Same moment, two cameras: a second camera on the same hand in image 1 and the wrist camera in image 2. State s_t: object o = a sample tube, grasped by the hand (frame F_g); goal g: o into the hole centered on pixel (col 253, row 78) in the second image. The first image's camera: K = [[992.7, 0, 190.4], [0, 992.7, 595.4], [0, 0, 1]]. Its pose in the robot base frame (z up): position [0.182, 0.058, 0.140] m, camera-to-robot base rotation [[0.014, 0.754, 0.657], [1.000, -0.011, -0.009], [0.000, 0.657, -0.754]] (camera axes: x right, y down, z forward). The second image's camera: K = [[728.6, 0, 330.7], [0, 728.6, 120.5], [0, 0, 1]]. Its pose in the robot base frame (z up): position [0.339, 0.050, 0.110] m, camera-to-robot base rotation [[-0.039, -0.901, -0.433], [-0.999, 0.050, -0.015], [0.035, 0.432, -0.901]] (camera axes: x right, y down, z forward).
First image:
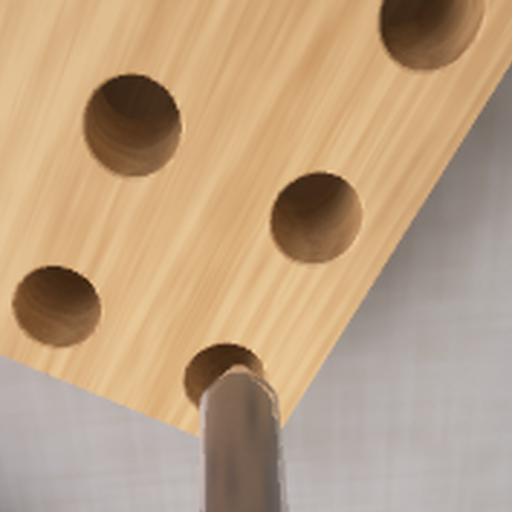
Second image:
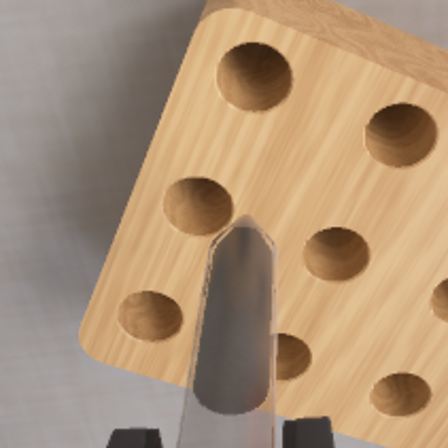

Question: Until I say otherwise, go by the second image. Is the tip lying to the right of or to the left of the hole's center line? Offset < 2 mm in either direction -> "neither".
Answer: Right
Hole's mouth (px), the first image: [225, 382]
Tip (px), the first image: [238, 373]
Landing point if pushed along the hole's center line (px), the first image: [232, 298]
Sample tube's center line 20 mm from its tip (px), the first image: [240, 438]
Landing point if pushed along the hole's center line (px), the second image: [255, 150]
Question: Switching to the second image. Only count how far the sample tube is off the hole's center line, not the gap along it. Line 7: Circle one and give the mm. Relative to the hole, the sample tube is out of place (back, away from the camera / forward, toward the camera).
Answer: Back, away from the camera, 17.3 mm
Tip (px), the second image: [246, 220]
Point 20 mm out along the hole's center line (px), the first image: [228, 436]
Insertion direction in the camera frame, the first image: [0.00, -0.66, 0.75]
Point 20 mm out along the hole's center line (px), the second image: [247, 118]
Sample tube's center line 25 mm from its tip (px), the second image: [238, 308]
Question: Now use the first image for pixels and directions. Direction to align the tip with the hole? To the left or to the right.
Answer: Left
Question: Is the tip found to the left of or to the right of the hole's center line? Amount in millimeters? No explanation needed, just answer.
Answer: 2.3 mm right
